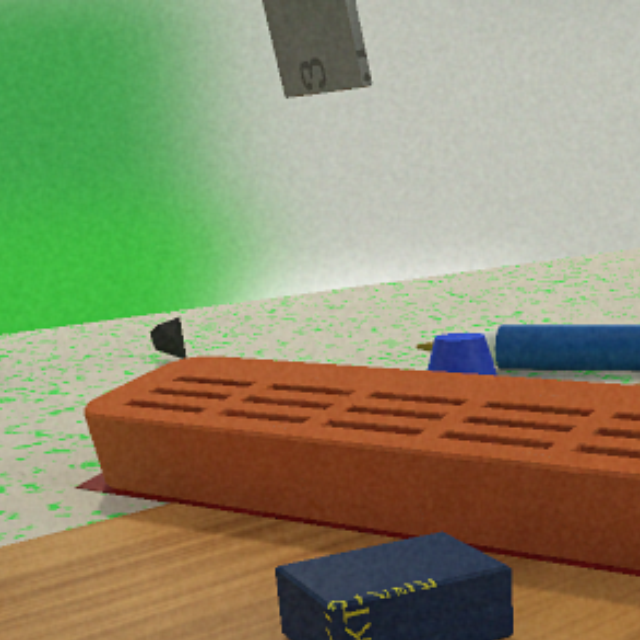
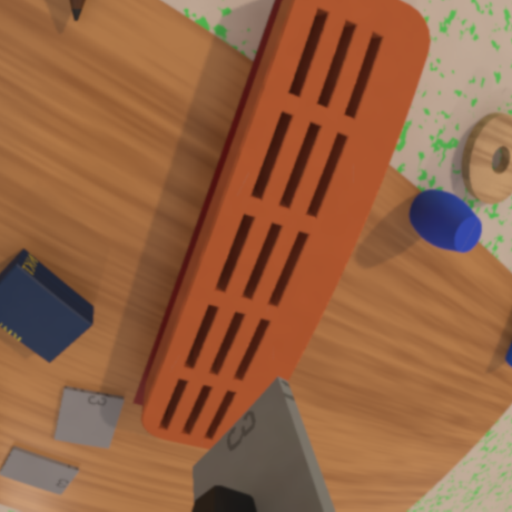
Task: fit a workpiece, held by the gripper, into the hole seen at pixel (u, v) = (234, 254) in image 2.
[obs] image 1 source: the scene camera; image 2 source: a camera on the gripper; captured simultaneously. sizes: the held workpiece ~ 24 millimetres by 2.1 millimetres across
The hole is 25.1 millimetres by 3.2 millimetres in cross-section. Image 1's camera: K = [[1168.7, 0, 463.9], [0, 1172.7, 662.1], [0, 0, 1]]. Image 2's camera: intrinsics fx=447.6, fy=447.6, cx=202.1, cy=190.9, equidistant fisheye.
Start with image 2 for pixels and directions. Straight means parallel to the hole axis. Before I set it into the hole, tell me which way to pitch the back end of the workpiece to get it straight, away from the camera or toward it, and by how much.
Away from the camera by 3°
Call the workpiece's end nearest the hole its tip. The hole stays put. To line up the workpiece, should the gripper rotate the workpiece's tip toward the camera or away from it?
Rotate the tip 3° toward the camera.
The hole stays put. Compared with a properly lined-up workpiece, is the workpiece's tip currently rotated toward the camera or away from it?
The tip is rotated 3° away from the camera.
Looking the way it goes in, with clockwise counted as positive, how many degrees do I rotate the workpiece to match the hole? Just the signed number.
-16
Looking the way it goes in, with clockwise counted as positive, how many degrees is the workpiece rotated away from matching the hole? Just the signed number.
+16
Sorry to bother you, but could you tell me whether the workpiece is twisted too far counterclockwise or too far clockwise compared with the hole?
Clockwise
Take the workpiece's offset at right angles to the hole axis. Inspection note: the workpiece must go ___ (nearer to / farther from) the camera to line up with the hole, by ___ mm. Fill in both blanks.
Nearer to, 4 mm
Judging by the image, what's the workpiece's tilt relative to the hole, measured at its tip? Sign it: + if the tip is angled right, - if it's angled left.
-2°
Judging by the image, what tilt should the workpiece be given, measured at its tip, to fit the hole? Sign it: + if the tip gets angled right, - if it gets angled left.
2°
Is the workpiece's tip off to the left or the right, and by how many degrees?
The left, 2°
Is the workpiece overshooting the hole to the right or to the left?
left
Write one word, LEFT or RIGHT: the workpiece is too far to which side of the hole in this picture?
LEFT
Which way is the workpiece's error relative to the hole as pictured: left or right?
Left
